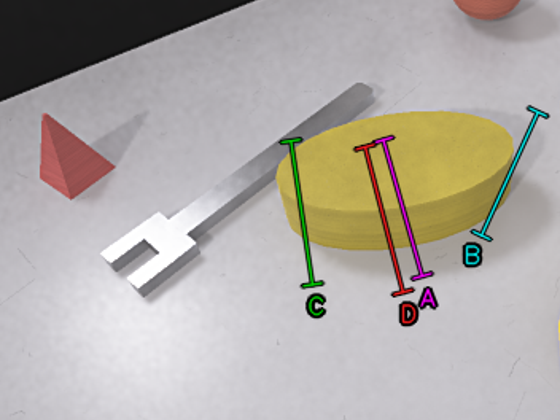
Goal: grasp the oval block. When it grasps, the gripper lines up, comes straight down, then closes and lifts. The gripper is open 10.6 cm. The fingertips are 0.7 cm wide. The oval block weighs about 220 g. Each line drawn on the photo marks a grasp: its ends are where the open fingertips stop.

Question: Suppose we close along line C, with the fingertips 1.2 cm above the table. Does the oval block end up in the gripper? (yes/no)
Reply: no
